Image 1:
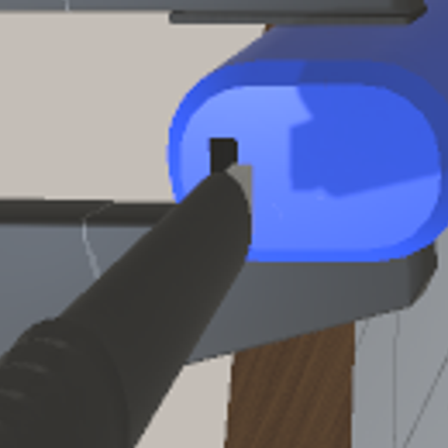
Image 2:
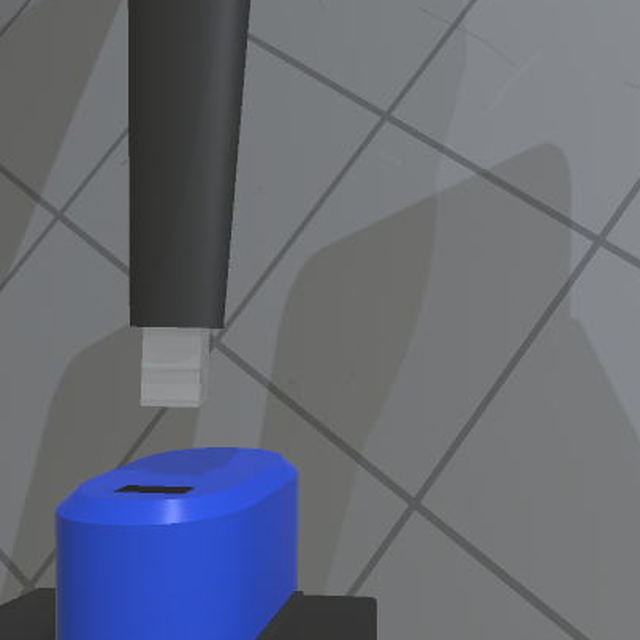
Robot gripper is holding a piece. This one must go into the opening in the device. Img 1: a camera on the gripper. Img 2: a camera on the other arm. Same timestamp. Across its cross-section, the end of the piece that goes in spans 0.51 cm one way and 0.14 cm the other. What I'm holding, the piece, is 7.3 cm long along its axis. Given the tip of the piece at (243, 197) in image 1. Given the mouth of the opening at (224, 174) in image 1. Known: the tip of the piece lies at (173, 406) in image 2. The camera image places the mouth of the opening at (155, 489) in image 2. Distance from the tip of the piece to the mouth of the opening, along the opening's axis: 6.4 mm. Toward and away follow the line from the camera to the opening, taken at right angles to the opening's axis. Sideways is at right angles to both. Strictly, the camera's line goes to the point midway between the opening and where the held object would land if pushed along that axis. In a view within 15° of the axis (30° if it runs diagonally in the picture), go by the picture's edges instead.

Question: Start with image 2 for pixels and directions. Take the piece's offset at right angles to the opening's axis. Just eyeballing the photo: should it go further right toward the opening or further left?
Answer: It should go further left.
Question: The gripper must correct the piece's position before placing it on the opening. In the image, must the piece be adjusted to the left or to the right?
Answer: To the left
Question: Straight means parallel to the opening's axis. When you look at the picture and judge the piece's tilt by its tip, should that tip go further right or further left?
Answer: The tip should go further right.
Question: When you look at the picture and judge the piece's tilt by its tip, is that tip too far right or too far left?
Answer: The tip is too far left.
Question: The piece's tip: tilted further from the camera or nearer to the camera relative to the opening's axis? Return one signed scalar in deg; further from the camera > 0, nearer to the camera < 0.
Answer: -5.1
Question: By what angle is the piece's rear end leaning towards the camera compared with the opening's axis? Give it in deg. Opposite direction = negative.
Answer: -5.1
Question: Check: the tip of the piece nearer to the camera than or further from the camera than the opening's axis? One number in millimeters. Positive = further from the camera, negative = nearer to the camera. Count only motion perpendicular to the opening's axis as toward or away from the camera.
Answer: 3.3
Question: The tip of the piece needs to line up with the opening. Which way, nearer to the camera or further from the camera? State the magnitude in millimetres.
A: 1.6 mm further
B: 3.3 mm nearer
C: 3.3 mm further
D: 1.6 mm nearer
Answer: B
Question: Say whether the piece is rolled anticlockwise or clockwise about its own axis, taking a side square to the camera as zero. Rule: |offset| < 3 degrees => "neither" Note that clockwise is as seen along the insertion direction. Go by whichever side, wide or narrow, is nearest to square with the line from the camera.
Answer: Clockwise
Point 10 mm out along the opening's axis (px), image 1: (176, 217)
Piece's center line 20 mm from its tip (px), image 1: (167, 294)
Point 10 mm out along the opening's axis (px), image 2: (155, 370)
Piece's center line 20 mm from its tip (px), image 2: (182, 177)
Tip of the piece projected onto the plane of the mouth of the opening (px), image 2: (173, 478)
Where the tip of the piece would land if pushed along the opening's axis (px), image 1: (271, 170)
